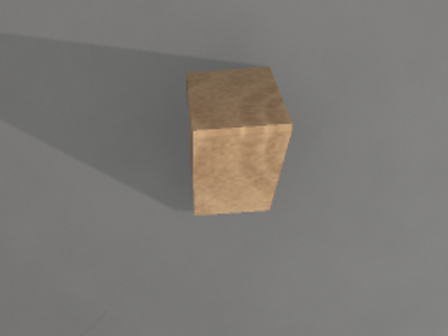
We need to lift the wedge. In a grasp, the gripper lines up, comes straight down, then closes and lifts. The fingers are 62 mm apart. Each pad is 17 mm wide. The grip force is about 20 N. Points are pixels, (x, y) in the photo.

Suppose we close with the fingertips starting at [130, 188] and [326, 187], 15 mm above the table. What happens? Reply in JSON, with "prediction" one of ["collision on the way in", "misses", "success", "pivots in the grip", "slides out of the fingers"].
{"prediction": "success"}
